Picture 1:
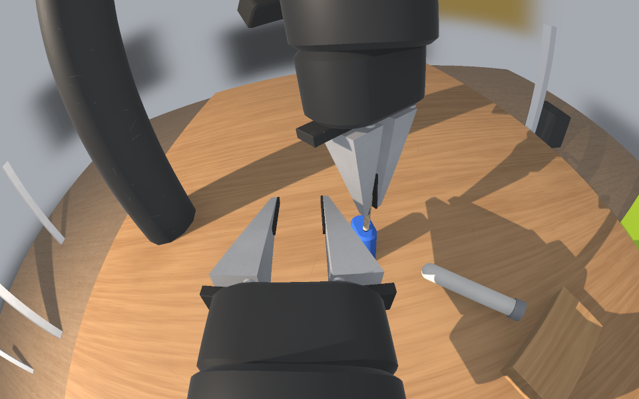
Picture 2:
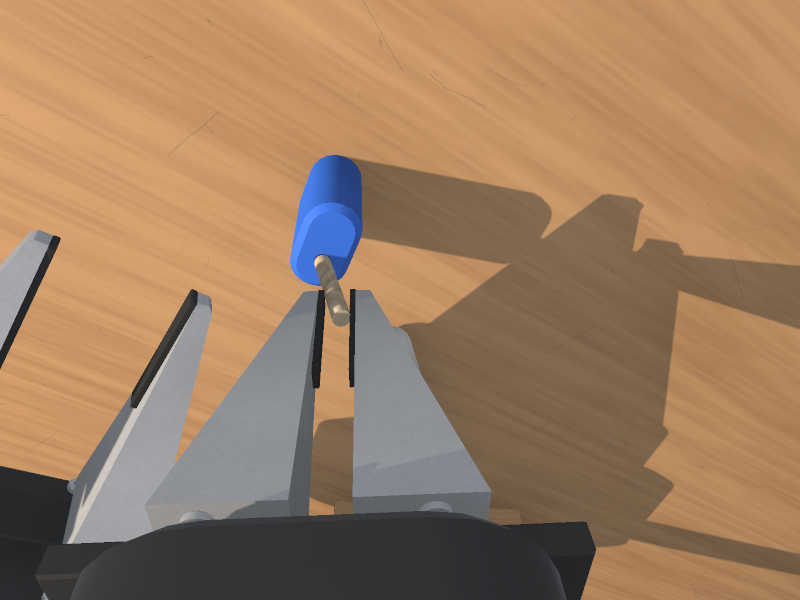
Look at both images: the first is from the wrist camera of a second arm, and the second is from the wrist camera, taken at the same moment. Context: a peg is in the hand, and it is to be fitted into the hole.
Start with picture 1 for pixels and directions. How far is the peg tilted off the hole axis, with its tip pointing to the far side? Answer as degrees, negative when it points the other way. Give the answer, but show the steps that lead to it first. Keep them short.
If it were straight, the peg would be seen about 40° from end-on
It's seen about 51° from end-on
Its tail end leans 51 - 40 = 11° to the far side, so its tip points to the near side
So: -11

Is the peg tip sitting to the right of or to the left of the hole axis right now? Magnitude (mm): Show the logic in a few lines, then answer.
Tip at (366, 228), hole at (366, 229)
Gap along the axis ≈ 0.6 mm
Pushed straight in, it lands at (366, 229)
Its miss has a component of 0.1 px left
Scale that way ≈ 1.26 px/mm
Offset = 0.1 / 1.26 = 0.1 mm
So: 0.1 mm left

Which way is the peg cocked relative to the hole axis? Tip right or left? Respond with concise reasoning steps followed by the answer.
Tip at (366, 228)
10 mm back along its center line: (367, 218)
If it were straight, that would be at (365, 220)
The difference has a component of 1.2 px right
At about 1.3 px/mm, that's 1.2 / 1.3 = 0.9 mm
Its tail end leans asin(0.9 / 10) = 5° that way, so its tip points left
So: Left

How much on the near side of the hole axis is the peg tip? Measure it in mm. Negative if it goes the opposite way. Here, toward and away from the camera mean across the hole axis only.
0.0
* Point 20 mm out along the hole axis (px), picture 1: (365, 212)
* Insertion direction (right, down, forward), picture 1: [0.13, 0.72, 0.68]
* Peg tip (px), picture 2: (322, 262)
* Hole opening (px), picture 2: (322, 261)
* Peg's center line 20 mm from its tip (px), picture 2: (334, 296)
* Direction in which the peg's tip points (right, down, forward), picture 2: [-0.25, -0.50, 0.83]
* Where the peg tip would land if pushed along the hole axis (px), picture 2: (322, 261)
